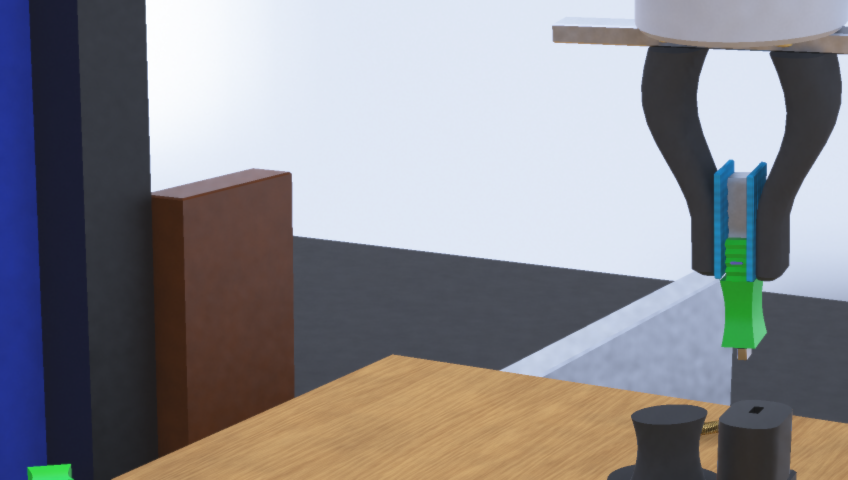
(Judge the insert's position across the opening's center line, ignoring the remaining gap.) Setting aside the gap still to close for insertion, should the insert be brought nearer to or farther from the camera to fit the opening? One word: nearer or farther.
nearer
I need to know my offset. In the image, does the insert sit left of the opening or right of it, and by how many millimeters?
Left of it, 4.2 mm
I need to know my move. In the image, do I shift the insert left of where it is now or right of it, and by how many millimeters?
Right of it, 4.2 mm
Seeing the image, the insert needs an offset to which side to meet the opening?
The right
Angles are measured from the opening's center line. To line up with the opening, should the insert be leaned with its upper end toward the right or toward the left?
Its upper end should be leaned toward the right.
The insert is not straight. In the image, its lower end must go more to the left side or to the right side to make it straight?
left
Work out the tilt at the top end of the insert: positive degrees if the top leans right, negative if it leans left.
-3°
